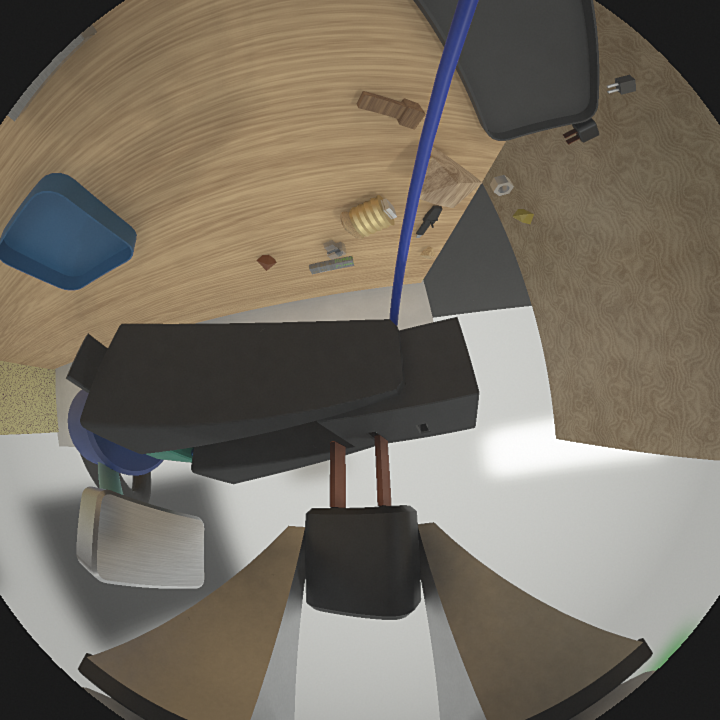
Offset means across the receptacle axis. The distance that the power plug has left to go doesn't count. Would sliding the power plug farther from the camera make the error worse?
Yes
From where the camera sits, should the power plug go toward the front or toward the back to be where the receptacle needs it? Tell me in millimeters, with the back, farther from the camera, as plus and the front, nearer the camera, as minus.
-4.3 mm
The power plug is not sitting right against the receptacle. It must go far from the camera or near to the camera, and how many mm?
Near to the camera, by 4.3 mm.
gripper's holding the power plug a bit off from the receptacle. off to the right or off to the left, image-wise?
to the left
